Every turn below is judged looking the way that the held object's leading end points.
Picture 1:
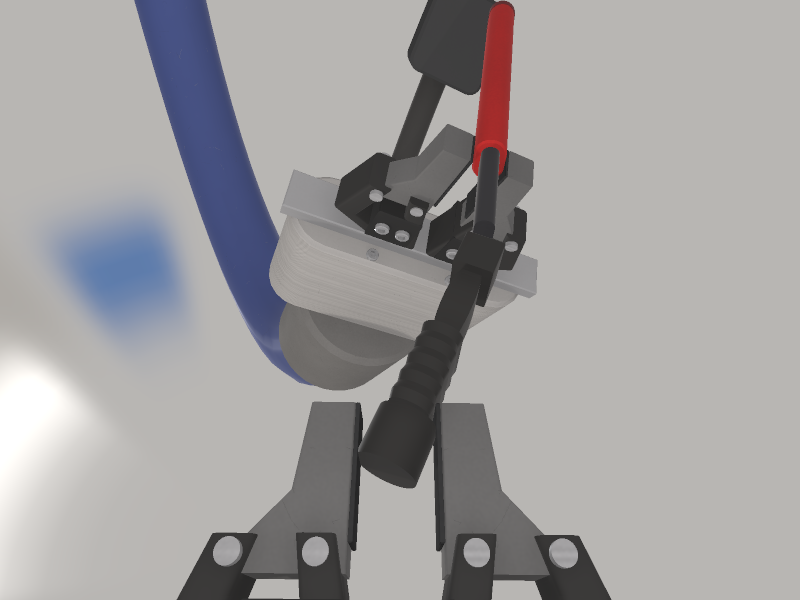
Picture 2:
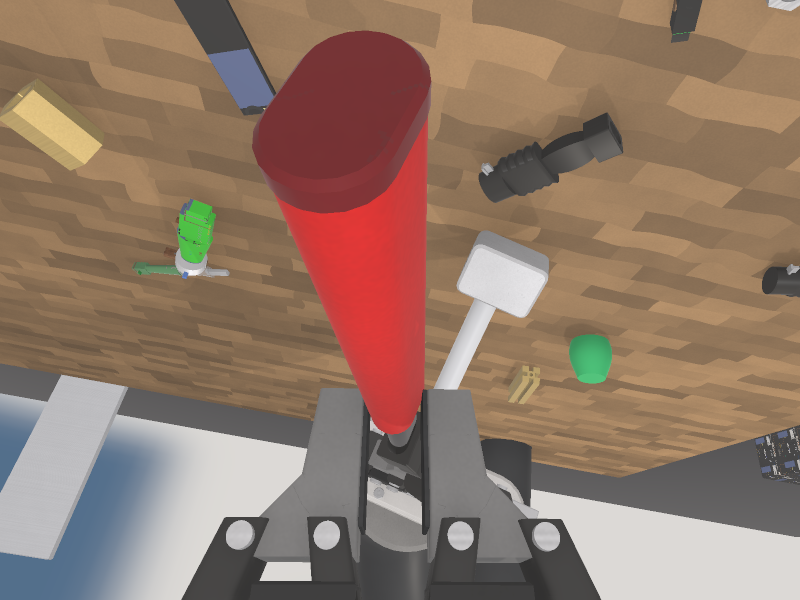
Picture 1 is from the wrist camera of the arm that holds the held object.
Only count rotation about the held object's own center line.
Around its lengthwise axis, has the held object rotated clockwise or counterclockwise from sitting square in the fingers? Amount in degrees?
0°
